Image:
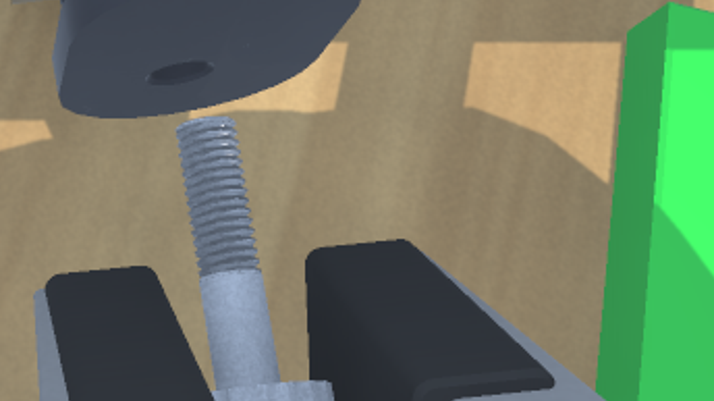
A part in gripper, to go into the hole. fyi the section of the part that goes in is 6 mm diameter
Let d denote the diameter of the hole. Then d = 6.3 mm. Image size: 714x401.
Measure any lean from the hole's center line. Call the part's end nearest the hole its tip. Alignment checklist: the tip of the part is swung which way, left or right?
right
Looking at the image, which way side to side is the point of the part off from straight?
Right
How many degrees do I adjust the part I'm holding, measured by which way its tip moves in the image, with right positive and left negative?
-3°
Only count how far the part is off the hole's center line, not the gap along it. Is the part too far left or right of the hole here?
right
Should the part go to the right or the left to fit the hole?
It should go to the left.
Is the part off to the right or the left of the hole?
It's off to the right.
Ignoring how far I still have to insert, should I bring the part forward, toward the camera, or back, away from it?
I should bring it back.
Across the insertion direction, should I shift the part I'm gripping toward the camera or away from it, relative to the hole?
I should shift it away from the camera.
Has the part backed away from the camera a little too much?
No
